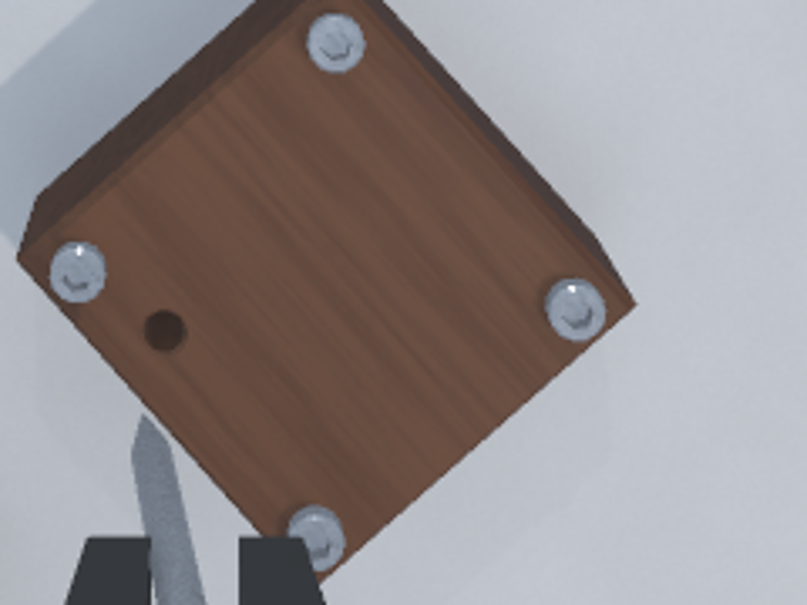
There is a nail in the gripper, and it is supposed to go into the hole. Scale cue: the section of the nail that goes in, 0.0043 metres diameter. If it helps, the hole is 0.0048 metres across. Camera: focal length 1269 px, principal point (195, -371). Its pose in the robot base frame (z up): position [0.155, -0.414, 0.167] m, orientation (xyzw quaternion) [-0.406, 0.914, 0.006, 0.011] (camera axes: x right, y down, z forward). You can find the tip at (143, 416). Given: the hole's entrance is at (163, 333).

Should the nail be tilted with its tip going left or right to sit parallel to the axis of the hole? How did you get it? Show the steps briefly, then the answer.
Tip at (143, 416)
20 mm back along its center line: (169, 544)
If it were straight, that would be at (129, 547)
The difference has a component of 38.9 px right
At about 10.45 px/mm, that's 38.9 / 10.45 = 3.7 mm
Its back end leans asin(3.7 / 20) = 11° that way, so its tip points left
Final answer: Right
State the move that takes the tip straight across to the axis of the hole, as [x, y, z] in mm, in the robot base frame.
[2.2, -4.5, 0.0]
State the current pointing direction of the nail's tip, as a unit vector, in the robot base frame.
[0.12, 0.14, -0.98]
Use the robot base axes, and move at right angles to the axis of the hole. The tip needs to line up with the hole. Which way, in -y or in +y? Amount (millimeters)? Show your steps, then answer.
Move right ≈ 1.4 mm, along [-0.74, -0.67, 0.00]
Move away from the camera ≈ -4.8 mm, along [-0.67, 0.74, 0.00]
y: 1.4 × -0.67 + -4.8 × 0.74 = -4.5 mm
Final answer: -y, 4.5 mm
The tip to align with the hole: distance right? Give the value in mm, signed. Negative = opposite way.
+1.4
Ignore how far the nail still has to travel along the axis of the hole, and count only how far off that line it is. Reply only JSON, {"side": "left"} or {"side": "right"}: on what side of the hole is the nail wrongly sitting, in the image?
{"side": "left"}
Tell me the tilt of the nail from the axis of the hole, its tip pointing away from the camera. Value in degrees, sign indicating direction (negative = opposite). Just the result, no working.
+1
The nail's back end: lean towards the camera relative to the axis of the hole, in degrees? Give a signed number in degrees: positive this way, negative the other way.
+1
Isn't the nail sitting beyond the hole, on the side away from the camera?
Yes
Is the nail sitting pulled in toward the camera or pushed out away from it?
Pushed out away from the camera, 4.8 mm.
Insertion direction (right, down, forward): [0.02, 0.00, 1.00]
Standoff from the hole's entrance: 8.4 mm
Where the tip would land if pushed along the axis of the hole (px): (148, 372)
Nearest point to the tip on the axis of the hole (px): (159, 375)
